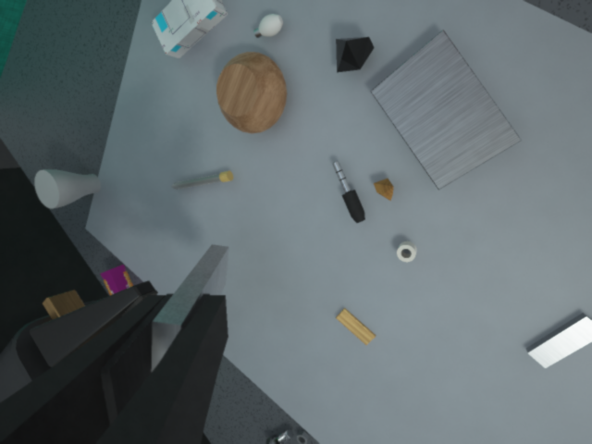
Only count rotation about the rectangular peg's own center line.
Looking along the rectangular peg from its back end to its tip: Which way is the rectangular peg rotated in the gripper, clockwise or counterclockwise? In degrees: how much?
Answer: clockwise, 8.7°
